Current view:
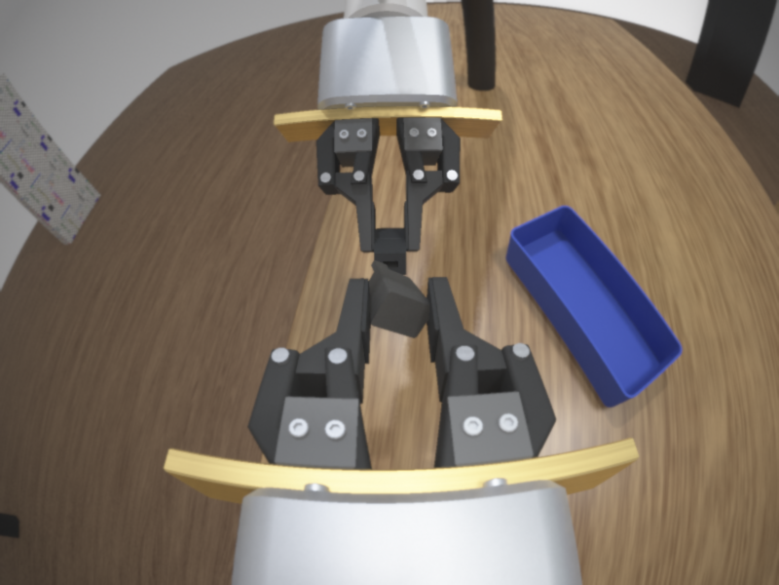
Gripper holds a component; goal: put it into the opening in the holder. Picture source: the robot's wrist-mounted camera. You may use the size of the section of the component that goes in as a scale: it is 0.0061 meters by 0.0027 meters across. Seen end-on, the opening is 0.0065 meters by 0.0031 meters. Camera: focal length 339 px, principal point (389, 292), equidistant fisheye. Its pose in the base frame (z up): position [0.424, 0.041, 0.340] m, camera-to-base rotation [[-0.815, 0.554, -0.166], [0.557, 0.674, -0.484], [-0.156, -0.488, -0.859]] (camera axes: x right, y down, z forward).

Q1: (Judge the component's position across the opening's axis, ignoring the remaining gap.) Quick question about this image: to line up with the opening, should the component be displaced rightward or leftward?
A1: It should be displaced rightward.
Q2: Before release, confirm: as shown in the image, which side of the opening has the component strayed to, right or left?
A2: Left
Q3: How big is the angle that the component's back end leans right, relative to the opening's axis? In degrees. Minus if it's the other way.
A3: 14
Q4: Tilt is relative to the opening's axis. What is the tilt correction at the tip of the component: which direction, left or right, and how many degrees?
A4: Right, 14°
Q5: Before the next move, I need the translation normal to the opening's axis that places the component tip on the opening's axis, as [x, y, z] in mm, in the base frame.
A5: [-2.5, 3.7, -3.5]
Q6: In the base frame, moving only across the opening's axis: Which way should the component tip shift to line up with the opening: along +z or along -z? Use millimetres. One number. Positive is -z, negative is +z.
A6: 3.5
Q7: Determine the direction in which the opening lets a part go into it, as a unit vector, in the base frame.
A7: [-0.42, -0.76, -0.49]
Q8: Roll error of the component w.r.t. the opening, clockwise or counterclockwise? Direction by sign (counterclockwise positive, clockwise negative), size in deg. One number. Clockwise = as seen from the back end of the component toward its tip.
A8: -30
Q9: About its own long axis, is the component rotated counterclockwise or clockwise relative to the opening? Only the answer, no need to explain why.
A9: clockwise
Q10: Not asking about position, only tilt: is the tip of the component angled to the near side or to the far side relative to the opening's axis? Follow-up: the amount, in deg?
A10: 1 deg to the near side
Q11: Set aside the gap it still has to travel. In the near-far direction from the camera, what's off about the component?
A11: It's too near the camera.
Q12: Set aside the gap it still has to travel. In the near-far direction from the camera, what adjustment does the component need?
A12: Move it farther from the camera.
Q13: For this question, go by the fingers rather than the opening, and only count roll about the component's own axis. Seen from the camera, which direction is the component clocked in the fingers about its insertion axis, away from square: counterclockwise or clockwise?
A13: clockwise
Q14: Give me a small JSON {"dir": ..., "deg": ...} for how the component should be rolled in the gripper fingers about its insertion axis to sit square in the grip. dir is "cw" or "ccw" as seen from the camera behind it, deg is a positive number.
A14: {"dir": "ccw", "deg": 31}
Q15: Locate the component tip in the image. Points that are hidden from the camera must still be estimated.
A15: (378, 264)
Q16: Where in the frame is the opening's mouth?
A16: (390, 264)
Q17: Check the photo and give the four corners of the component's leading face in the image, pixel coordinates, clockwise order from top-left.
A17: (373, 259), (386, 264), (383, 270), (370, 265)
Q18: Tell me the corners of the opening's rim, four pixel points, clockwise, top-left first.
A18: (382, 261), (398, 261), (398, 267), (382, 267)
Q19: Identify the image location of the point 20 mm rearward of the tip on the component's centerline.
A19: (391, 290)
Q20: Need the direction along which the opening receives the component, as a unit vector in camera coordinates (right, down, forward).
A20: [0.00, -0.51, 0.86]
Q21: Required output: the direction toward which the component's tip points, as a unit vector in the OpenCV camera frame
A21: [-0.24, -0.51, 0.82]
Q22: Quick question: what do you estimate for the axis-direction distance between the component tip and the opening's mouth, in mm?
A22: 7.1
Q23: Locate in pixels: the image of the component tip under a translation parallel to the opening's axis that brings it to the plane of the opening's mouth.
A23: (379, 257)
